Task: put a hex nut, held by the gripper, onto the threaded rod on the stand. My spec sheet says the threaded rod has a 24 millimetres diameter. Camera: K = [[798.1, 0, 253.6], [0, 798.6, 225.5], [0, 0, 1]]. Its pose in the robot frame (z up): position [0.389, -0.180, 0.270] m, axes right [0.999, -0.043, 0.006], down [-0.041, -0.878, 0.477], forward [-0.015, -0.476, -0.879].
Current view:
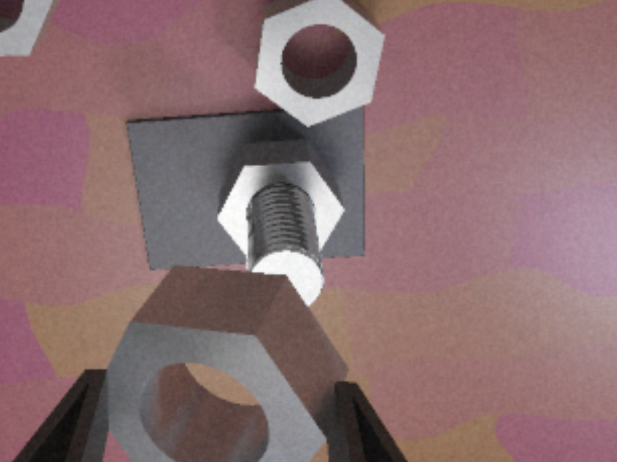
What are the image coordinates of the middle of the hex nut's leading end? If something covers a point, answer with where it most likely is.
(237, 354)
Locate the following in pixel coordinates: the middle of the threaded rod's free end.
(285, 282)
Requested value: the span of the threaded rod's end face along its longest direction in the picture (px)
72 px
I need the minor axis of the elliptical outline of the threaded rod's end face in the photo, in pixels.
61 px
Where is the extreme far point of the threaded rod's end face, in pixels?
(286, 312)
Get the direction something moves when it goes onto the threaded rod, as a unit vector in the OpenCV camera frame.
[-0.01, -0.48, 0.88]
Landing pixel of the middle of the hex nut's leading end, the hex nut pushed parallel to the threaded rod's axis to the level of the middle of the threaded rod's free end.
(241, 186)
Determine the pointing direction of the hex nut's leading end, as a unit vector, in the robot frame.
[0.29, -0.04, -0.96]
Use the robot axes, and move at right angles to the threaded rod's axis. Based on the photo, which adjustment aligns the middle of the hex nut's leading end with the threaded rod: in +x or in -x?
+x
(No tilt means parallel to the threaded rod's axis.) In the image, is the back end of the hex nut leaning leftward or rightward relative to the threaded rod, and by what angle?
Leftward, 17°
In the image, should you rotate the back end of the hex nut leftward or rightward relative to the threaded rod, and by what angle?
Rightward, 17°
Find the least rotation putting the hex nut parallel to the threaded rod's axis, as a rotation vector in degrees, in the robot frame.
[2, 17, 0]
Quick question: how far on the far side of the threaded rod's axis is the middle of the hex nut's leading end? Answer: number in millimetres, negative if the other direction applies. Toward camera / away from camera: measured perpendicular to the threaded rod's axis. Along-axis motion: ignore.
-33
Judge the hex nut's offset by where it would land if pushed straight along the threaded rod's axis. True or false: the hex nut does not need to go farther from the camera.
False
